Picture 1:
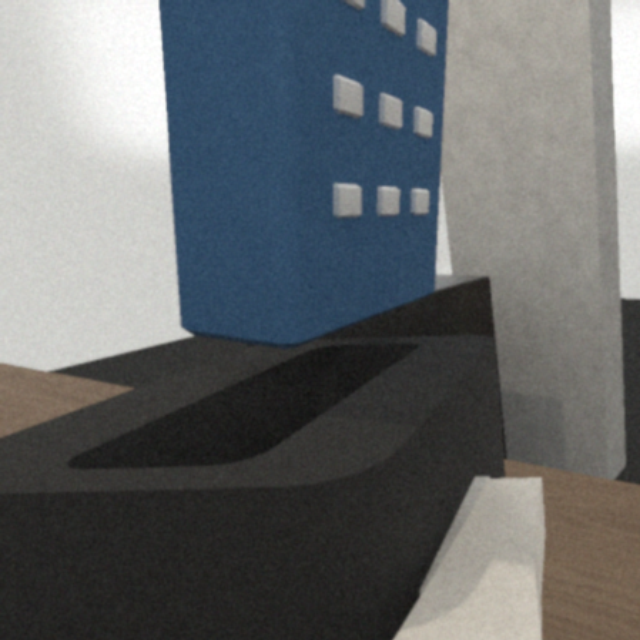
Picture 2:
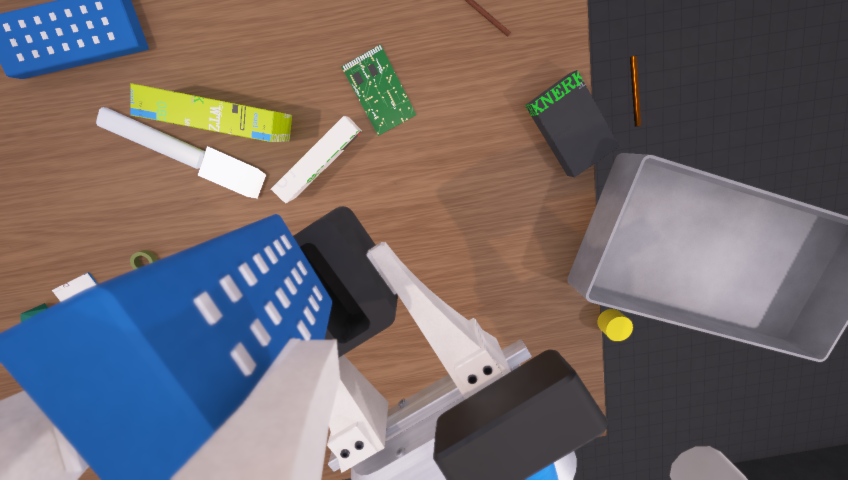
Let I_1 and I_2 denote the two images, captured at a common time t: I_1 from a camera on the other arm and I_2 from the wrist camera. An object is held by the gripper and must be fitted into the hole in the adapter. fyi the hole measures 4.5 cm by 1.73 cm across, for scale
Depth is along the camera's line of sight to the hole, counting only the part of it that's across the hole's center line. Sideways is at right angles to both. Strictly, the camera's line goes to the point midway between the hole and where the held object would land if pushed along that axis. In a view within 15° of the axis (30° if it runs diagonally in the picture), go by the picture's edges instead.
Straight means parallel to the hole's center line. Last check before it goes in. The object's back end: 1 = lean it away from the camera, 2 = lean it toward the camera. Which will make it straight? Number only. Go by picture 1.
1
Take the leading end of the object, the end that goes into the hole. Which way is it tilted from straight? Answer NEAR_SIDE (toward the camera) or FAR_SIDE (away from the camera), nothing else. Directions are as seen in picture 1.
FAR_SIDE
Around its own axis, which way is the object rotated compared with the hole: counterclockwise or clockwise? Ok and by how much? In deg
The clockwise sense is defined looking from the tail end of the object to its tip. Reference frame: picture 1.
clockwise, 5.5 deg
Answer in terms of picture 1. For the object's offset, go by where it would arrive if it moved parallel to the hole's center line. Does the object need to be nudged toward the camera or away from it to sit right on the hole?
Toward it
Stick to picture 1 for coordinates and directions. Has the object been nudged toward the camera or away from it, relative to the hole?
Away from it
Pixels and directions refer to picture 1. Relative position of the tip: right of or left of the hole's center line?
right
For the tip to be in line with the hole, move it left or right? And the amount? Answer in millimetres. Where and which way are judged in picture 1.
left, 6 mm
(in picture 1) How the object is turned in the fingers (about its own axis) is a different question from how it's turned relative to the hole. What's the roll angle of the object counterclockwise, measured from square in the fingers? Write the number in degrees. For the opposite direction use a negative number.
25.7
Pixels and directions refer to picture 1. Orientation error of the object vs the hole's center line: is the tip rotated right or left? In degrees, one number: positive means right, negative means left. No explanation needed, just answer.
-7.0
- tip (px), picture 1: (336, 310)
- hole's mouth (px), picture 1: (295, 386)
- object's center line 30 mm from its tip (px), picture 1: (337, 97)
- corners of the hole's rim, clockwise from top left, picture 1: (42, 470), (318, 345), (424, 342), (249, 465)
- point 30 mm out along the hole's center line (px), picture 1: (253, 125)
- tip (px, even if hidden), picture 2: (290, 267)
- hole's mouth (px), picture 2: (326, 294)
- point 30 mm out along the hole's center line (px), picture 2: (306, 325)
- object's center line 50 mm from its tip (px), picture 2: (259, 308)
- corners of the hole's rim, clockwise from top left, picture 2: (276, 262), (311, 239), (373, 325), (340, 346)
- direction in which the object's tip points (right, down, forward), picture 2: [-0.17, -0.15, 0.97]
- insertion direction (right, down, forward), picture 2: [-0.02, -0.21, 0.98]
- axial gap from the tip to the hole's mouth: 6 mm
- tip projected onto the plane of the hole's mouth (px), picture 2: (295, 263)
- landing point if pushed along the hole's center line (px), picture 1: (342, 351)
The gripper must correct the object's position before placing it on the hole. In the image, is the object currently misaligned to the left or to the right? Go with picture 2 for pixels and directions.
To the left
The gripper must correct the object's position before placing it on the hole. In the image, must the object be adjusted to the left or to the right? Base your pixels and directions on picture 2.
To the right
